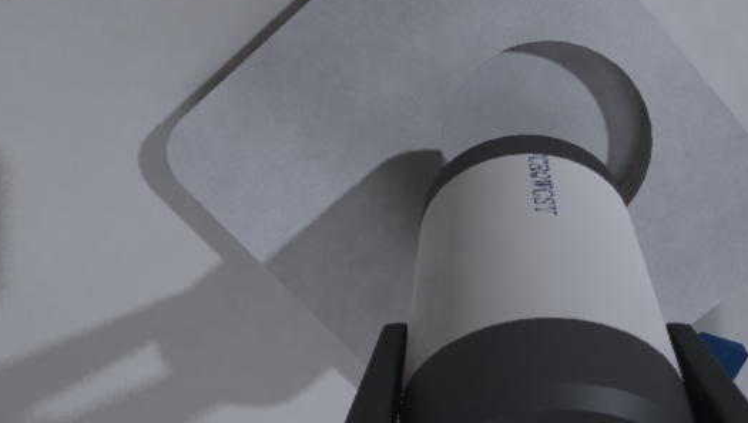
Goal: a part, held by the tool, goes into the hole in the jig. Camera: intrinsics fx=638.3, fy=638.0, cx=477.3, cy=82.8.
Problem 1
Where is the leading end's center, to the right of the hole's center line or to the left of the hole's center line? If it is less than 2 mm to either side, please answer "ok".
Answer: Left
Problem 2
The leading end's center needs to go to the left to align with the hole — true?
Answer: No
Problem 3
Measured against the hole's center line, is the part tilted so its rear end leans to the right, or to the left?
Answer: Left
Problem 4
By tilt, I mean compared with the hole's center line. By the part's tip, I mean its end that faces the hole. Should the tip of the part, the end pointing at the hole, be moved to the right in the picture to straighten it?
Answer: No
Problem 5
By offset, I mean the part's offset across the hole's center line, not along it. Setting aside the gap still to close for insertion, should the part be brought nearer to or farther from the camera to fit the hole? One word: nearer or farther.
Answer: nearer
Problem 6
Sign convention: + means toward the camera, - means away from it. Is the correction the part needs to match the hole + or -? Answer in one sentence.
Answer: The correction is +.
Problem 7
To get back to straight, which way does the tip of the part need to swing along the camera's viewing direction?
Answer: Away from the camera
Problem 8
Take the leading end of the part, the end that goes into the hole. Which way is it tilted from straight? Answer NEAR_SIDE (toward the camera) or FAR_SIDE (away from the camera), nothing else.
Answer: NEAR_SIDE
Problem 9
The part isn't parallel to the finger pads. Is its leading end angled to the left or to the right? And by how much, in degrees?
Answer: 0°
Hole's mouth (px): (546, 145)
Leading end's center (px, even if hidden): (522, 213)
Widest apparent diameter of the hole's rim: 212 px
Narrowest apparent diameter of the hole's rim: 201 px
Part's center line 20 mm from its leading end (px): (529, 282)
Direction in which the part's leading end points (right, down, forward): [0.00, -0.46, 0.89]
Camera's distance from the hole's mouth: 15.4 cm
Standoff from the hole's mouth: 17.4 mm
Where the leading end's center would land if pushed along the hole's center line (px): (517, 185)
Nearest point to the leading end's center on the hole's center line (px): (555, 169)
